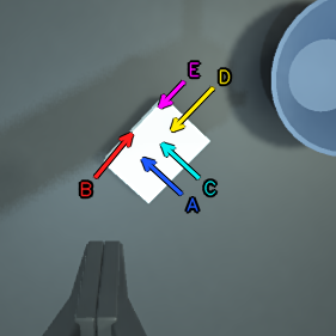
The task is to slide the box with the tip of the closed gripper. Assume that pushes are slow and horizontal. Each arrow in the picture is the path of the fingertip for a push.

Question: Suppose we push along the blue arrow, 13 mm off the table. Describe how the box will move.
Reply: It slides, and turns clockwise by about 35° (seen from above).
